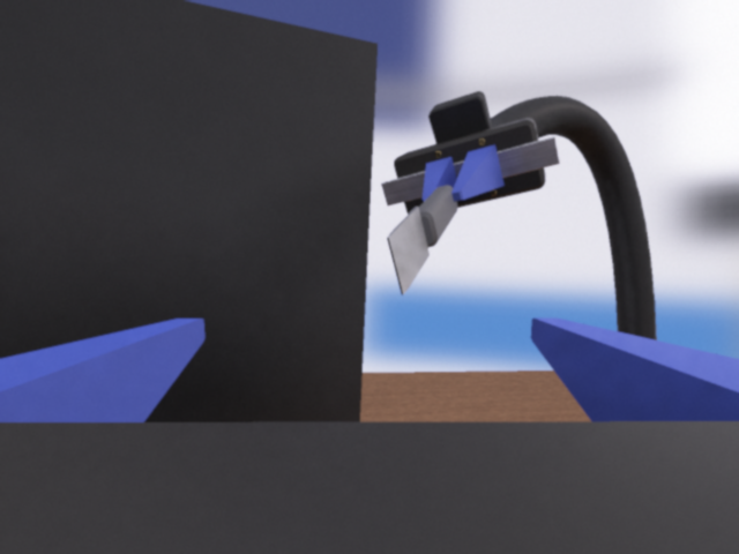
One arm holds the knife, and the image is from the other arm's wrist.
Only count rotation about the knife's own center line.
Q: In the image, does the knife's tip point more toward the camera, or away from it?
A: toward
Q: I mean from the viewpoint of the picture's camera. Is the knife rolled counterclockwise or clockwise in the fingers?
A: clockwise
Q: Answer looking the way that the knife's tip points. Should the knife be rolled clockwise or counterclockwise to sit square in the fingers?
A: clockwise
